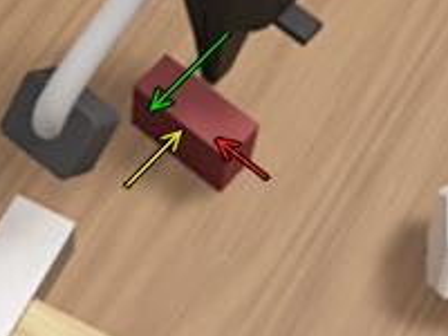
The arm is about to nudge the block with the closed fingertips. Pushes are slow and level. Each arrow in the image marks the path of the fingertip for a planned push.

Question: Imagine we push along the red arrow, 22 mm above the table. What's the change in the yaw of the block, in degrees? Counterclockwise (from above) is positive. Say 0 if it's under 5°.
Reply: 0
